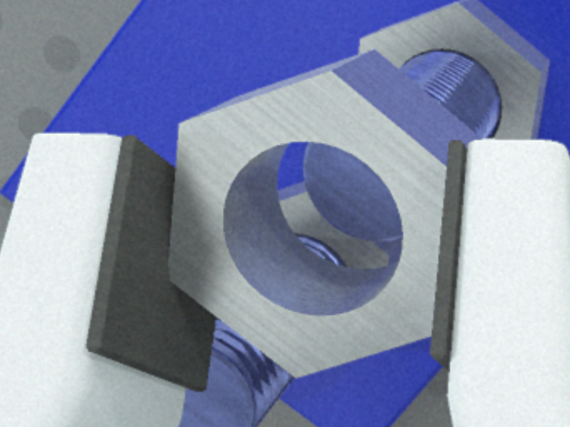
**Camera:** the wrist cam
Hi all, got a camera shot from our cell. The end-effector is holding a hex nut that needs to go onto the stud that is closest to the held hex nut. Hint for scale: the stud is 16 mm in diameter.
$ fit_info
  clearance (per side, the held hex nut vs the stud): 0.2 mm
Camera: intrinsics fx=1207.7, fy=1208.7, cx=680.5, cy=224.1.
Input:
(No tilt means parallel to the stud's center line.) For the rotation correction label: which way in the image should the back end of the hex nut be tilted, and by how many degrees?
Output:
Right, 3°
